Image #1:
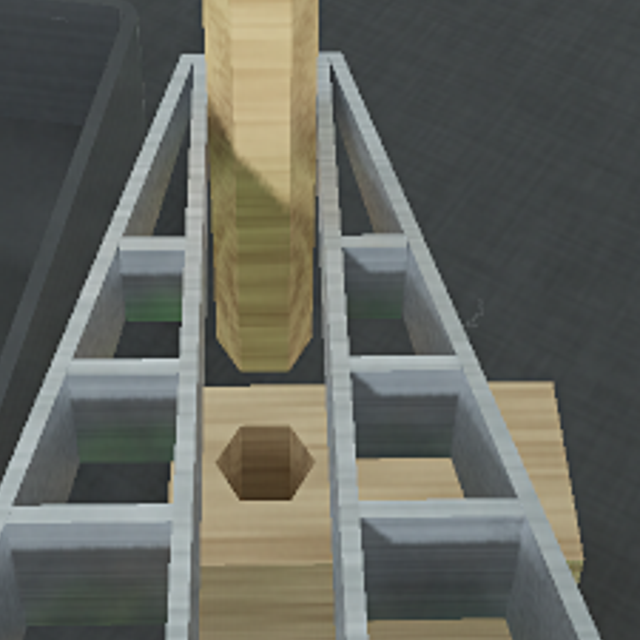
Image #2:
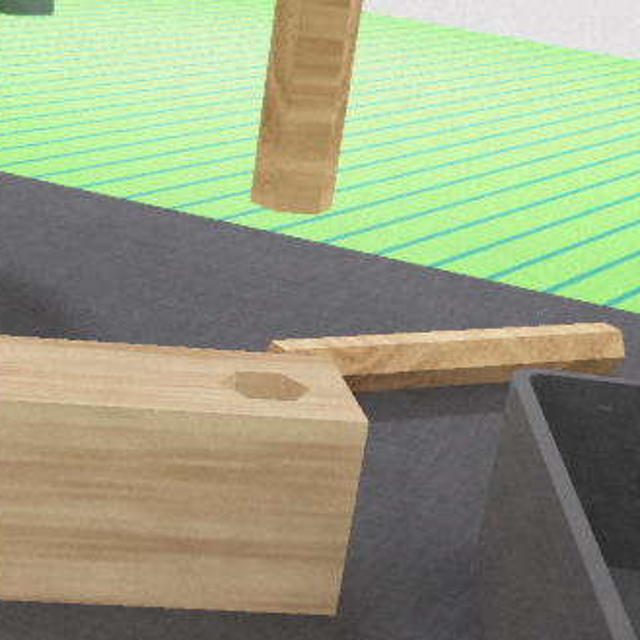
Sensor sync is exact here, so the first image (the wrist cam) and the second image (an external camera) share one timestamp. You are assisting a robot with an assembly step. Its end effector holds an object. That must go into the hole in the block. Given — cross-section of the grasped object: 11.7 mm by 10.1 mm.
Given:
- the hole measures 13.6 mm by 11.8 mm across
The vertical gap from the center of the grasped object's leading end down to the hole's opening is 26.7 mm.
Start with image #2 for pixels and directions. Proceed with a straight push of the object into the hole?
Yes. It's lined up and straight, so push it straight in.
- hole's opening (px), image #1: (265, 462)
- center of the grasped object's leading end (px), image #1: (264, 337)
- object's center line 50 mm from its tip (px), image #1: (261, 31)
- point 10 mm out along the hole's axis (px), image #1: (265, 418)
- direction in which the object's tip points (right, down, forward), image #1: [-0.01, 0.75, 0.67]
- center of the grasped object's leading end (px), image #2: (290, 204)
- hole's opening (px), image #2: (265, 385)
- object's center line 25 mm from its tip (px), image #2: (317, 17)
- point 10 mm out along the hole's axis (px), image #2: (274, 320)
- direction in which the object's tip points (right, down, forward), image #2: [-0.09, 0.89, 0.44]
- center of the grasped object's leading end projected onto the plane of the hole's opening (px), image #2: (265, 385)
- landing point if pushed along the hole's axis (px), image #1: (265, 462)
